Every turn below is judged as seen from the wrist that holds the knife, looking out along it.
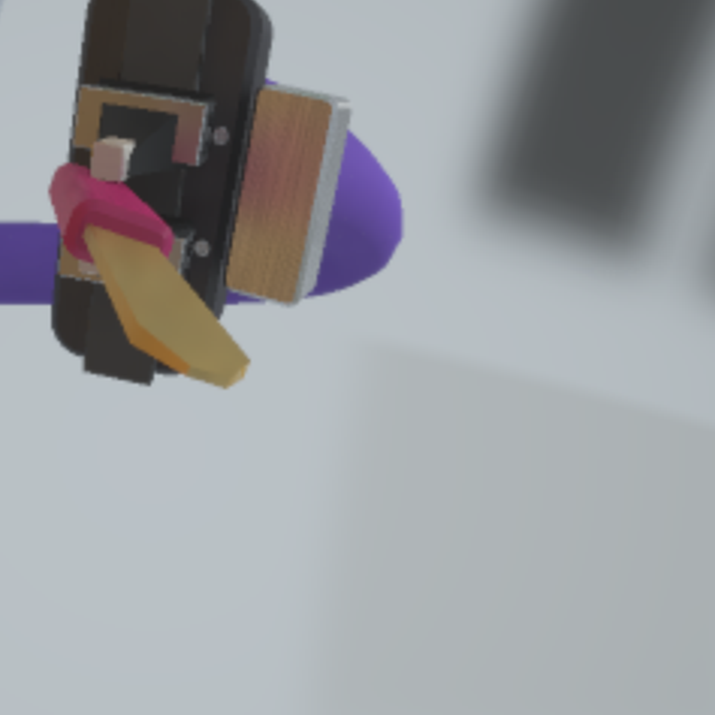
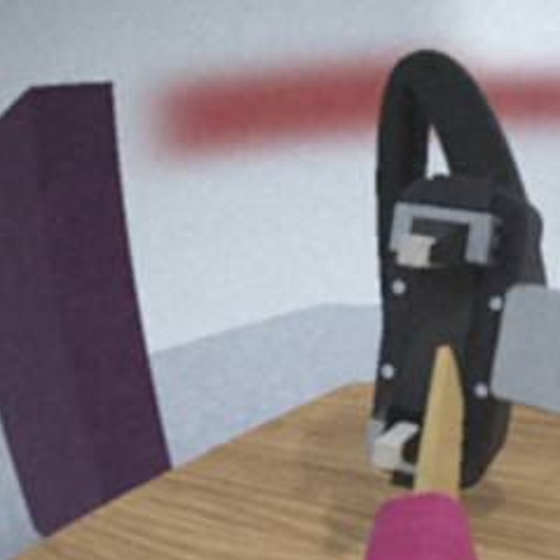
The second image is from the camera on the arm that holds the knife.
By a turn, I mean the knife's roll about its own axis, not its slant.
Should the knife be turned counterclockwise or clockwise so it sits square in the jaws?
clockwise

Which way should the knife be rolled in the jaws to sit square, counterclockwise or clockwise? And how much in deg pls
14° clockwise

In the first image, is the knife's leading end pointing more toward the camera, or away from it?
toward
